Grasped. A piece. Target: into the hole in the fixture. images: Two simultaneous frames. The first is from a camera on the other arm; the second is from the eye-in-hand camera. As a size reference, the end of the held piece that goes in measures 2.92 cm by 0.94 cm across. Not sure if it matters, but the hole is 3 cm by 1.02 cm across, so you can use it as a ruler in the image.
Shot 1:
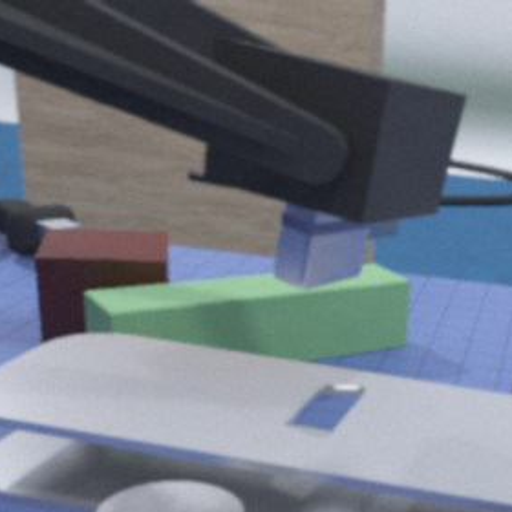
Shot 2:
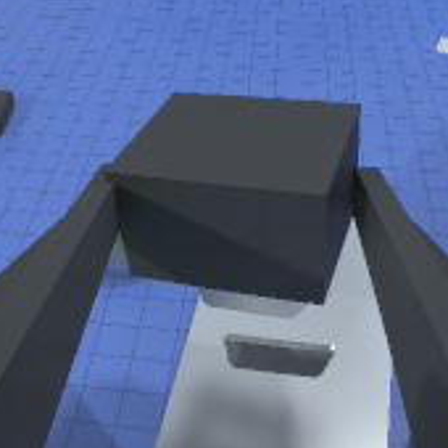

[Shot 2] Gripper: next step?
Swing the piece's top 5 degrees right and 7 degrees toward the camera, pivoting on its lower end. Roll it 8 degrees counterclockwise, as seen from its top. Move the piece 7 mm right and 5 mm away from the camera. Then slide it straight in.
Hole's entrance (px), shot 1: (325, 407)
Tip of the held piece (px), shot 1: (315, 277)
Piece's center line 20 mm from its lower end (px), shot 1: (330, 185)
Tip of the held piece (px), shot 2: (253, 300)
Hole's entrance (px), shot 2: (277, 356)
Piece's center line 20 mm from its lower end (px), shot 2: (247, 231)
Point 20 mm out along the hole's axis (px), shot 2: (281, 307)
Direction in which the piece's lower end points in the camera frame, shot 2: [0.11, 0.90, 0.42]
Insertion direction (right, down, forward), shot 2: [0.03, 0.84, 0.54]
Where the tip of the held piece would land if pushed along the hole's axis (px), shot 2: (251, 368)
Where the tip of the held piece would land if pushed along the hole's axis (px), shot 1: (311, 394)
